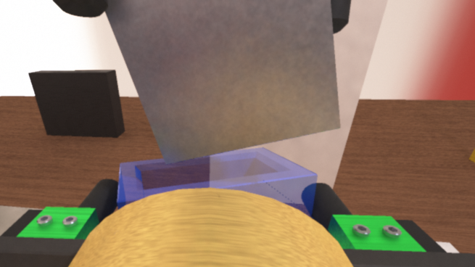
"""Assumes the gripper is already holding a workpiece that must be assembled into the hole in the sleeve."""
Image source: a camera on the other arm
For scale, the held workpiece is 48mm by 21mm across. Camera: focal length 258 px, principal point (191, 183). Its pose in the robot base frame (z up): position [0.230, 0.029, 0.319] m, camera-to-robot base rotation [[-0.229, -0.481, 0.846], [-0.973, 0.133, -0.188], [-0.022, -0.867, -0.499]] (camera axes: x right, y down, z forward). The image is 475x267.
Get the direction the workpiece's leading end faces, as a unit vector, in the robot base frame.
[-0.13, -0.27, -0.95]
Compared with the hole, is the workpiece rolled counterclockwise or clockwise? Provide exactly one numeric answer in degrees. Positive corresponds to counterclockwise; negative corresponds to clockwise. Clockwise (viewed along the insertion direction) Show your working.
Across its leading end, its midline runs from (176, 151) to (331, 116)
Matched to the hole, that would run from (173, 164) to (313, 108)
So it's rolled about 29° clockwise
Answer: -29
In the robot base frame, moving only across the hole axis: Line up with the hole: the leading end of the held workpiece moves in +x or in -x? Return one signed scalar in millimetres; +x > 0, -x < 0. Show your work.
Move right ≈ -12.6 mm, along [-0.34, -0.94, 0.04]
Move away from the camera ≈ 10.5 mm, along [0.93, -0.34, -0.13]
x: -12.6 × -0.34 + 10.5 × 0.93 = 14.0 mm
Answer: 14.0
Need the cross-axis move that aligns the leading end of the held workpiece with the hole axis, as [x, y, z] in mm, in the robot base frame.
[14.0, 8.3, -1.8]
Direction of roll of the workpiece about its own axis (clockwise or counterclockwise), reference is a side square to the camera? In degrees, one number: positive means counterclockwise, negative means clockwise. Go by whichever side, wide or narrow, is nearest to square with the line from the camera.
-9
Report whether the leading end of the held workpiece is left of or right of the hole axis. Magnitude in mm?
right, 12.6 mm
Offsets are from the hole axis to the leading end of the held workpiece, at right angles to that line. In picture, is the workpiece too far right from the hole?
Yes
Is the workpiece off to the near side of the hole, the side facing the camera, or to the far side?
near
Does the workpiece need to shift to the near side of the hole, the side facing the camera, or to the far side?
far
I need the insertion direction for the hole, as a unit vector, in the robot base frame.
[-0.13, 0.01, -0.99]
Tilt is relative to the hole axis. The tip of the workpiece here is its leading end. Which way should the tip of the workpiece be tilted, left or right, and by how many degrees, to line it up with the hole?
Left, 15 degrees
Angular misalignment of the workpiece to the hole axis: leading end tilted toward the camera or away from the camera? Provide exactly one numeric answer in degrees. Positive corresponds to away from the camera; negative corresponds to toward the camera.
5
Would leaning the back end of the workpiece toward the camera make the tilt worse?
Yes
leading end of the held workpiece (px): (245, 135)
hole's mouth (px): (207, 167)
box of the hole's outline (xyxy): [140, 153, 283, 187]
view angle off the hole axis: 71°
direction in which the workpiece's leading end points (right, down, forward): [0.31, 0.85, 0.41]
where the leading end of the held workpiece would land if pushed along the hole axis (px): (244, 177)
